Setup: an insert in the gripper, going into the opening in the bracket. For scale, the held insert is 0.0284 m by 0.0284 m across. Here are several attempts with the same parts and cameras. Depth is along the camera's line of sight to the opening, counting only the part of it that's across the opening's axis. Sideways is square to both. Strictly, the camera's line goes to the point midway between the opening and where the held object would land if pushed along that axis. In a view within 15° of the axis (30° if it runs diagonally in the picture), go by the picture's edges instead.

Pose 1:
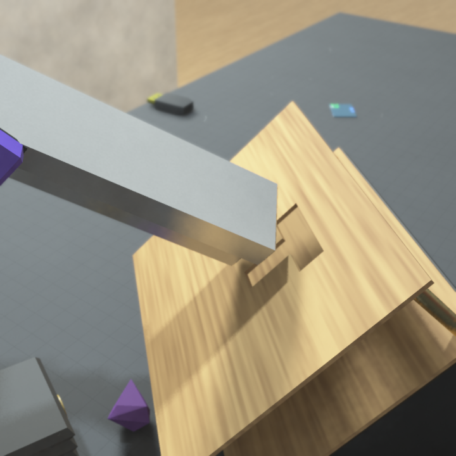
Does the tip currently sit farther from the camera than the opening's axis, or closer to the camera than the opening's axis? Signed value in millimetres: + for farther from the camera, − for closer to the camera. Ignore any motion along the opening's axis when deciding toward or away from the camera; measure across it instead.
7

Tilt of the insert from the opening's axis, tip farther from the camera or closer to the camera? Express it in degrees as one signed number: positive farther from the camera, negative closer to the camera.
-10.8
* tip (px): (255, 237)

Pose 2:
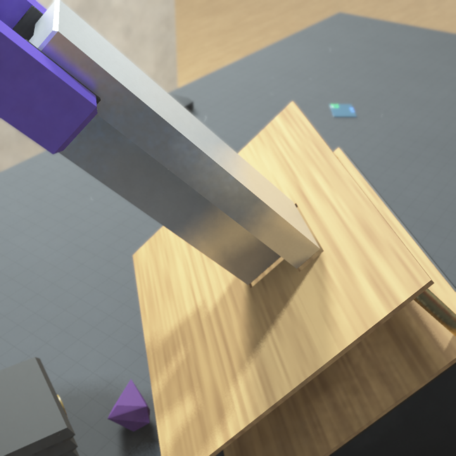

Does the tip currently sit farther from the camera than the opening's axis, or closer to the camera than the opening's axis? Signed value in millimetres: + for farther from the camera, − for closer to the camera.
0

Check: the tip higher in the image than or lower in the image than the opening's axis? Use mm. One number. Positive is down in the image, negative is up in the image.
0

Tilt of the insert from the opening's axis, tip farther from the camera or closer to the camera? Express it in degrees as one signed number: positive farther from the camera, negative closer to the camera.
0.0
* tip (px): (276, 252)

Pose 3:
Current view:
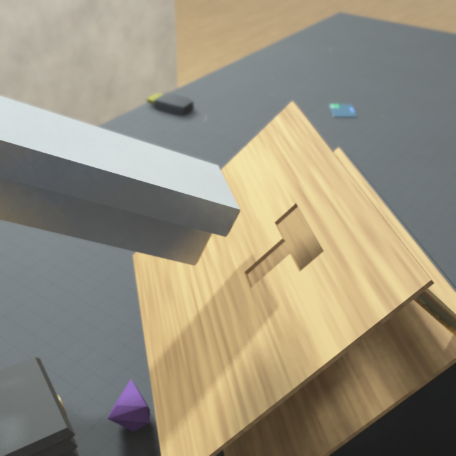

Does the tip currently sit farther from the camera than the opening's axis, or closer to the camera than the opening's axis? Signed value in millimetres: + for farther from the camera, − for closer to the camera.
2

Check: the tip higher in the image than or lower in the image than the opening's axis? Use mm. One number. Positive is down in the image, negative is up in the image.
5

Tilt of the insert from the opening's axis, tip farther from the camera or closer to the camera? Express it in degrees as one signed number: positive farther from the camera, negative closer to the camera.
-6.0
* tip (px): (212, 223)
